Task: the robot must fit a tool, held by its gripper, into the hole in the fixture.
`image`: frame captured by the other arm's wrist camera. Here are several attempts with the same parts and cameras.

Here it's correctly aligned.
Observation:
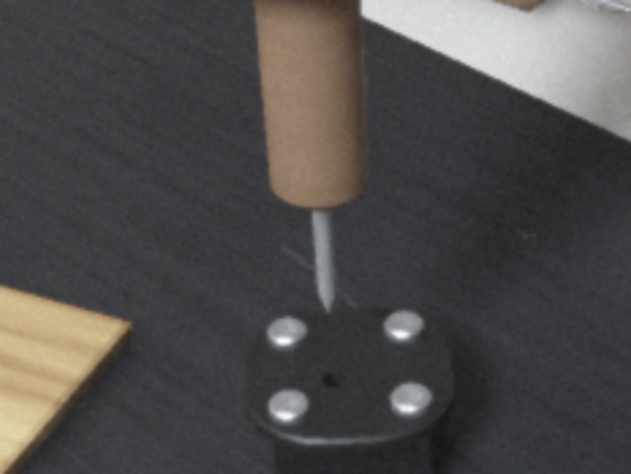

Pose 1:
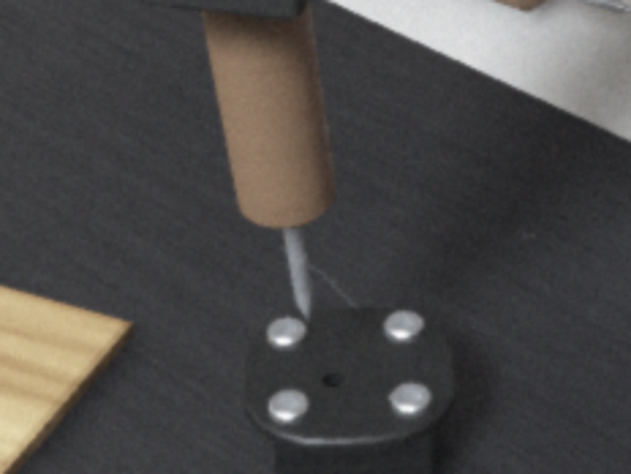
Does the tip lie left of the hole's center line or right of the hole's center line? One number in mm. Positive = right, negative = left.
-2
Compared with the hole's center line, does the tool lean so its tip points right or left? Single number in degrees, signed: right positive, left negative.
4
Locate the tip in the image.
(308, 319)
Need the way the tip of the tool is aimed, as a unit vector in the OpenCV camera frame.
[0.09, 0.66, 0.74]

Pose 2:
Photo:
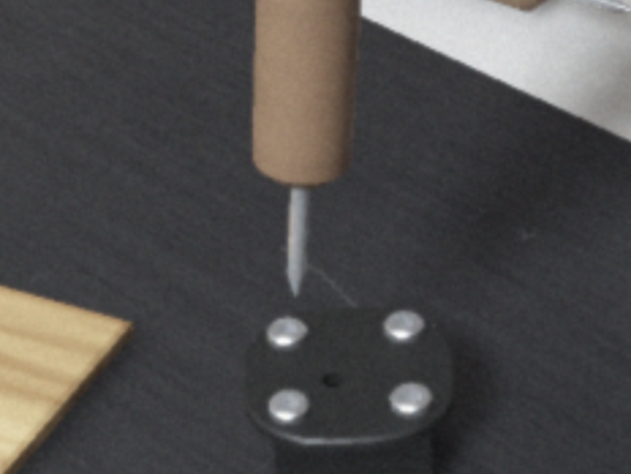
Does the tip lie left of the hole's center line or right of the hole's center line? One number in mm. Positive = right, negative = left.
-4
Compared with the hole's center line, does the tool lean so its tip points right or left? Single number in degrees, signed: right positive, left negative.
-6
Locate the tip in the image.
(295, 295)
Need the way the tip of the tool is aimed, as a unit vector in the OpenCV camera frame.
[-0.07, 0.74, 0.66]

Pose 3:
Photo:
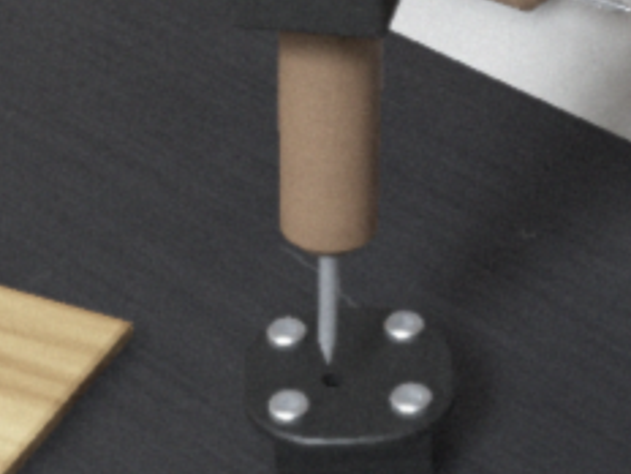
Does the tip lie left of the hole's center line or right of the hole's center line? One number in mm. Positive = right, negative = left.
0
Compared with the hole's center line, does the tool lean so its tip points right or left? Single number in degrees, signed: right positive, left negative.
-3
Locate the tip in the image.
(328, 363)
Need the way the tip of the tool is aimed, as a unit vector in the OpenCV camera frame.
[-0.03, 0.78, 0.63]

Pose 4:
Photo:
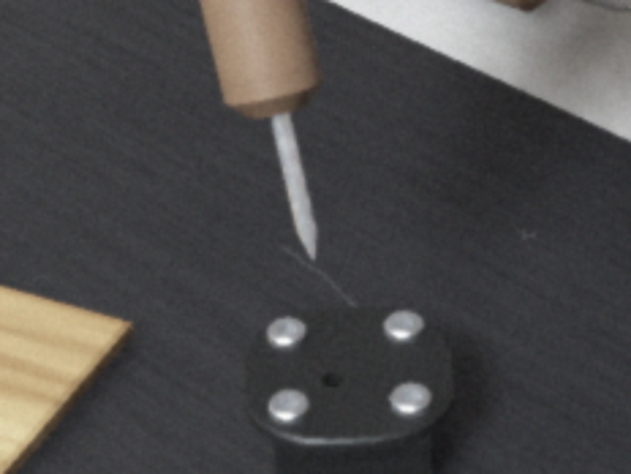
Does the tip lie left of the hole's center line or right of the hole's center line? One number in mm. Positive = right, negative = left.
-1
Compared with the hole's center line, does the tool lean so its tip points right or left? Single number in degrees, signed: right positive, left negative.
9
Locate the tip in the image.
(313, 259)
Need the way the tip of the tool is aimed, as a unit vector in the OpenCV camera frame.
[0.21, 0.92, 0.33]
